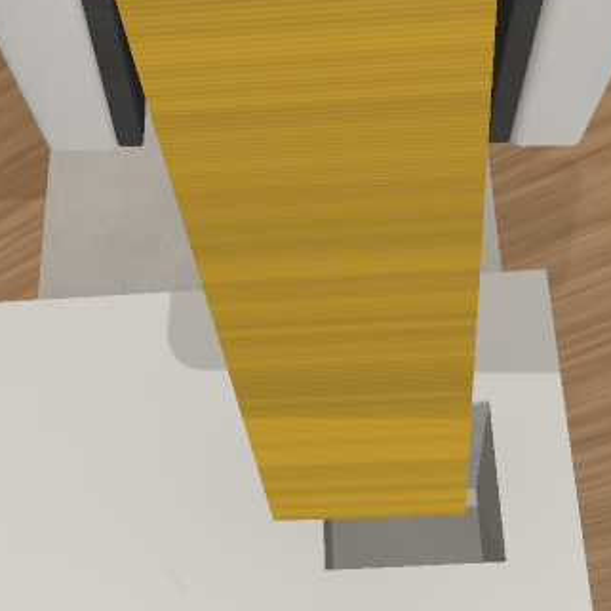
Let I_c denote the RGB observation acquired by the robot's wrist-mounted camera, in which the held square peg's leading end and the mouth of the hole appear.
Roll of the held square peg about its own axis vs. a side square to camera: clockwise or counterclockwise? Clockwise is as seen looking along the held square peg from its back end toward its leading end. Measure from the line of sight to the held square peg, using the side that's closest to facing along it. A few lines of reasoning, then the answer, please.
Across its leading end, its midline runs from [286, 440] to [448, 433]
Square to the camera, that would run from [286, 445] to [447, 428]
So it's rolled about 4° clockwise
=> clockwise
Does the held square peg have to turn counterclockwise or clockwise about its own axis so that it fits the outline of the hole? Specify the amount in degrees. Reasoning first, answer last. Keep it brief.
Across its leading end, its midline runs from [286, 440] to [448, 433]
Matched to the hole, that would run from [286, 442] to [448, 432]
So it's rolled about 1° clockwise
=> counterclockwise, 1°
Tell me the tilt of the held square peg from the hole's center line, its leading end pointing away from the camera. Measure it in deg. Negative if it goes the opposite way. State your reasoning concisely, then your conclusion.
Leading end at [367, 437]
50 mm back along its center line: [334, 136]
If it were straight, that would be at [351, 148]
The difference has a component of 13.2 px away from the camera
At about 10.73 px/mm, that's 13.2 / 10.73 = 1.2 mm
Its back end leans asin(1.2 / 50) = 1° that way, so its leading end points toward the camera
=> -1
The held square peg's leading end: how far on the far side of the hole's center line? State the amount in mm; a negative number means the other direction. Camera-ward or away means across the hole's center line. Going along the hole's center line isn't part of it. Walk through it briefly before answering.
Leading end at [367, 437], hole at [409, 482]
Gap along the axis ≈ 12.0 mm
Pushed straight in, it lands at [369, 479]
Its miss has a component of 3.5 px away from the camera
Scale that way ≈ 7.66 px/mm
Offset = 3.5 / 7.66 = 0.5 mm
=> 0.5
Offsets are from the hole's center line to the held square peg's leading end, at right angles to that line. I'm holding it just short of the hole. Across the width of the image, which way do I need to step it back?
To the right.
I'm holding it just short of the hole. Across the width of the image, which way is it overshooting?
To the left.
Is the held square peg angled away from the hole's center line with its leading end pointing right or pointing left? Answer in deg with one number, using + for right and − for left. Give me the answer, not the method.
1
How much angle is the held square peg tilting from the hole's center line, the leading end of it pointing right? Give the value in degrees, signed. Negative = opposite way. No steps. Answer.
1
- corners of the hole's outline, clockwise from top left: [319, 409], [489, 400], [506, 561], [325, 570]
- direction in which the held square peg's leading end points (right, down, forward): [0.10, 0.46, 0.88]
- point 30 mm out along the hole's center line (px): [412, 362]
